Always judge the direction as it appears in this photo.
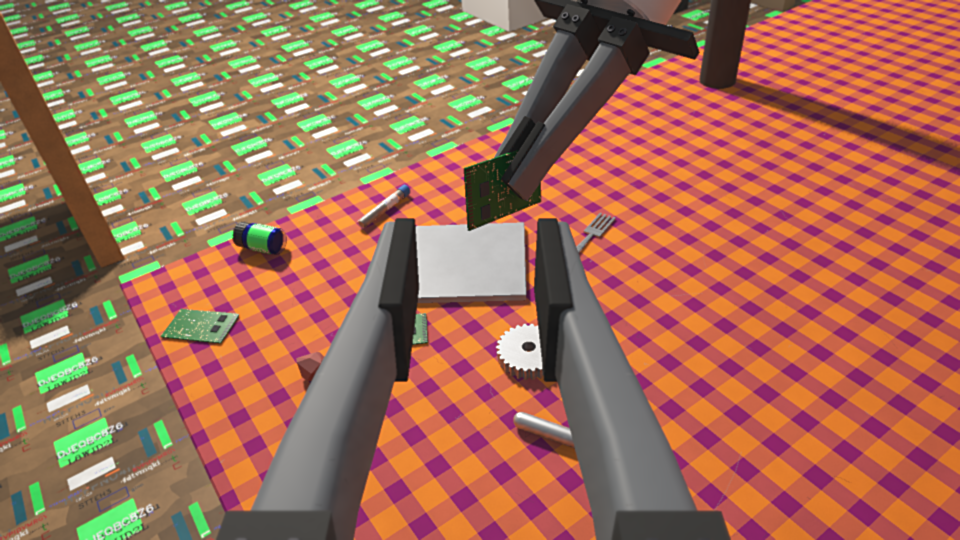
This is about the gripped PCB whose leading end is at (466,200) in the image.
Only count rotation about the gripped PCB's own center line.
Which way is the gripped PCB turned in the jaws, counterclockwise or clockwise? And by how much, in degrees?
counterclockwise, 9.9°
